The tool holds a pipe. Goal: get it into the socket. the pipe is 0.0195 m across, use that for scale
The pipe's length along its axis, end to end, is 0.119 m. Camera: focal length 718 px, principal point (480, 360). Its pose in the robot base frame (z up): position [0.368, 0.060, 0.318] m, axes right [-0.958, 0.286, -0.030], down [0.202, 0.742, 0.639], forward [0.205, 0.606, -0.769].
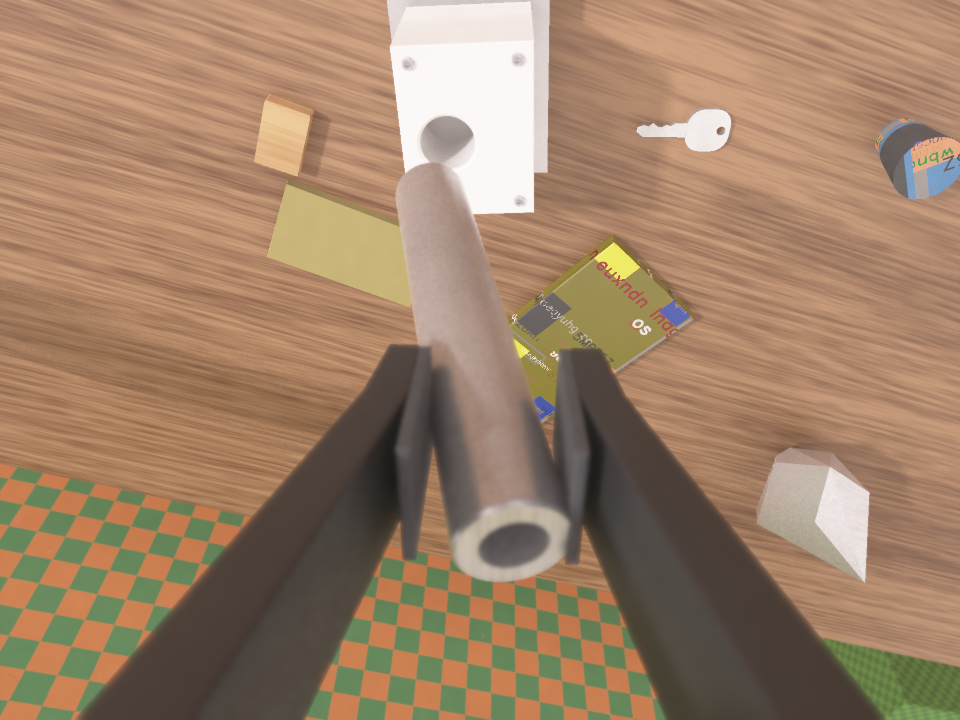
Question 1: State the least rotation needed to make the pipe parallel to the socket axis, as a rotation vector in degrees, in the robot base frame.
[3, 11, 0]
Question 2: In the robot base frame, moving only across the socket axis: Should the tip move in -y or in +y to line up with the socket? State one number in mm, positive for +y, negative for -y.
12.7
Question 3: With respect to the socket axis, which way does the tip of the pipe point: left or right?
Left
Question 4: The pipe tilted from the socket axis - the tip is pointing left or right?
Left
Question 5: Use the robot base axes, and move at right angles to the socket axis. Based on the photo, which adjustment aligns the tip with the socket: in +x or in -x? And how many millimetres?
+x, 3.7 mm
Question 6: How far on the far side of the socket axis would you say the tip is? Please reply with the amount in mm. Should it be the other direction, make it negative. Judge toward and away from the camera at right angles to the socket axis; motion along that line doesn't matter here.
-13.0
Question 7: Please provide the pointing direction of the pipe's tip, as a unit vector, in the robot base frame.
[0.18, -0.04, -0.98]
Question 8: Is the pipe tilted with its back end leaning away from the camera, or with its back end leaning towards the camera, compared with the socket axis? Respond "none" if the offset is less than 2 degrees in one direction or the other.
Towards
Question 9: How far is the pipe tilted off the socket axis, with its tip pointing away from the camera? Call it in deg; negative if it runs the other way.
3
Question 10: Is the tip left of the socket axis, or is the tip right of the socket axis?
Left
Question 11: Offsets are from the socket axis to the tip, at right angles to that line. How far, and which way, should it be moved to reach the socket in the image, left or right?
2.6 mm right
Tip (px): (430, 195)
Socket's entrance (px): (447, 144)
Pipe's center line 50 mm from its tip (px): (454, 294)
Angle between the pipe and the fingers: 16 degrees
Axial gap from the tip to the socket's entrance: 66.2 mm
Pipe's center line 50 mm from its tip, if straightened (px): (412, 298)
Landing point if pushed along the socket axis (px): (446, 108)
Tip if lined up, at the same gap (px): (432, 237)
